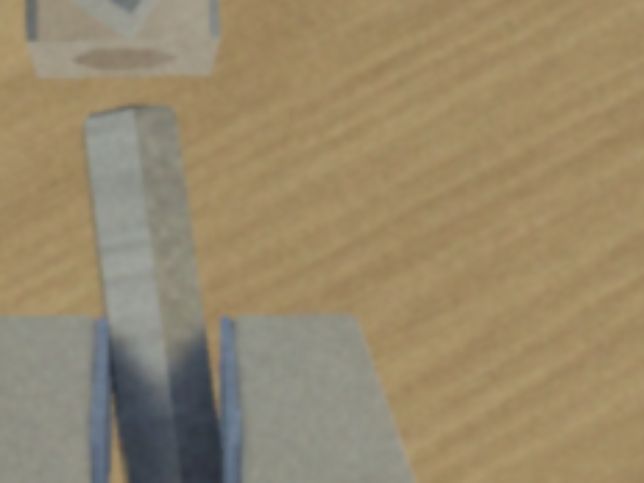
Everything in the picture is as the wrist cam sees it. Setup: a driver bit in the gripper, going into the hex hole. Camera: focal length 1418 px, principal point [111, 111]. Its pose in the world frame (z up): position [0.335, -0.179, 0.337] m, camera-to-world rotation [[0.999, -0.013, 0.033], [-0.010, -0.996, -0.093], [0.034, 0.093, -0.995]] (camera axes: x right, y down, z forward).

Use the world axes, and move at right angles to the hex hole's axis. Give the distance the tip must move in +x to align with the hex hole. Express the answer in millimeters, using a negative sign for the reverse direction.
-0.2

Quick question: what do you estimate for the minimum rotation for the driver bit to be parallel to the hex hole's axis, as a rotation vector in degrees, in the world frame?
[4, -2, -6]

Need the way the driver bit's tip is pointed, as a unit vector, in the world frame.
[-0.10, 0.94, -0.33]

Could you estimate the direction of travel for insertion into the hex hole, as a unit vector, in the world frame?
[0.00, 0.96, -0.27]

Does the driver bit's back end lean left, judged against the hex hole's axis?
no

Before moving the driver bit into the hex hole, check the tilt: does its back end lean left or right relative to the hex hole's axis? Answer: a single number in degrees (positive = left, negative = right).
-6

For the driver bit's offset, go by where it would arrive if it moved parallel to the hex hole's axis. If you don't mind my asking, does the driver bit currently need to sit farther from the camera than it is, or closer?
closer

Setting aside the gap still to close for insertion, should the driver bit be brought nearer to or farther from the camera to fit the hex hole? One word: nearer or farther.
nearer

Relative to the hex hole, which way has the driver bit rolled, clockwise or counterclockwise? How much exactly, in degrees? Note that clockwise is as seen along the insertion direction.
counterclockwise, 23°
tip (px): [126, 115]
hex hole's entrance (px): [123, 59]
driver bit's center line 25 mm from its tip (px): [169, 443]
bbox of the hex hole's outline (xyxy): [72, 48, 175, 69]
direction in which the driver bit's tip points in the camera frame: [-0.12, -0.96, 0.24]
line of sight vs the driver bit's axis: 77°
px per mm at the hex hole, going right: 13.1
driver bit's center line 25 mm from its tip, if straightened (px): [133, 445]
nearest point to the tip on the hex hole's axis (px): [124, 109]
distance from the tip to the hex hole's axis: 2.7 mm
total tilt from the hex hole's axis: 7°
